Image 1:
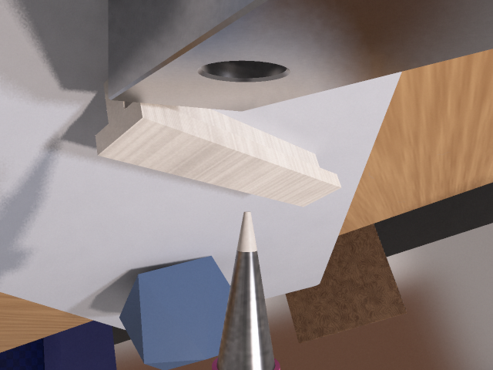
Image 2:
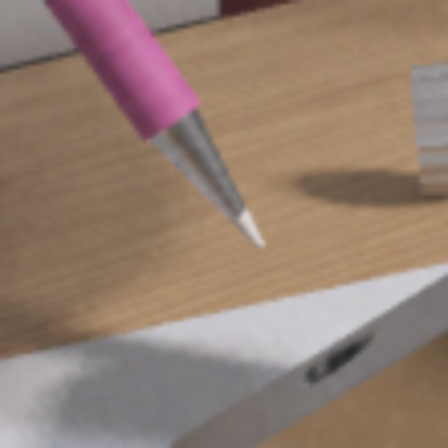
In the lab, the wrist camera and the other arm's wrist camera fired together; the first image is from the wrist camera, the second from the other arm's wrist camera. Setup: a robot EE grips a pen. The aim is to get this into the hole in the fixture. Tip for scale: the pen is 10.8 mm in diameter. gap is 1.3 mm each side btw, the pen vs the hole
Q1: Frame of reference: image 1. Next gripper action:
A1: It's lined up and straight, so guide it straight in.
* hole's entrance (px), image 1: (243, 72)
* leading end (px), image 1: (247, 211)
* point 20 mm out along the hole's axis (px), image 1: (242, 199)
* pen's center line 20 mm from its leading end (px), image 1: (246, 337)
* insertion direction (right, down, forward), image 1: [0.01, -1.00, -0.03]
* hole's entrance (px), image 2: (337, 358)
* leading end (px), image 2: (261, 247)
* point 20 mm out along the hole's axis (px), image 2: (265, 257)
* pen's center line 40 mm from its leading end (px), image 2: (113, 40)
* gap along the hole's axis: 21.9 mm
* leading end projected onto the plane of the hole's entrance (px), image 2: (340, 357)
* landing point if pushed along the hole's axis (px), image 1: (248, 72)
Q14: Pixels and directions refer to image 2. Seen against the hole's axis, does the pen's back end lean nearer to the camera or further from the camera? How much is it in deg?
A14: 0 degrees
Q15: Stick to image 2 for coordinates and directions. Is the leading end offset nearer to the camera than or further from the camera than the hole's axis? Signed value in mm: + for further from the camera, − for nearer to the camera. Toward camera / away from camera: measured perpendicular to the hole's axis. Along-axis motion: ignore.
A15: -0.6
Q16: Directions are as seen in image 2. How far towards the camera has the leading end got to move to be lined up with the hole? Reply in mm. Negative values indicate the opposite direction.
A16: -0.6
